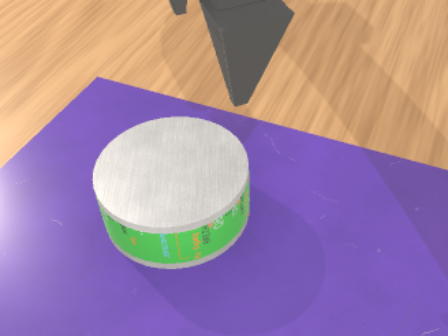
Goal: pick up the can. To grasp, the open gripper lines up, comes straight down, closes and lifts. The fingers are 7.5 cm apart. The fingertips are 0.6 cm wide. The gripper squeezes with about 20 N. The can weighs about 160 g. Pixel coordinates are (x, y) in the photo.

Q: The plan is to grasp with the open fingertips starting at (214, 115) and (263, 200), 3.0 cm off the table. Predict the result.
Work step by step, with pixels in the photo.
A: Way in: clear.
The fingers overlap it by 0.5 cm from their tips.
They meet a corner or a slope.
That's too steep for friction to hold.
Answer: It slips out as the fingers close.
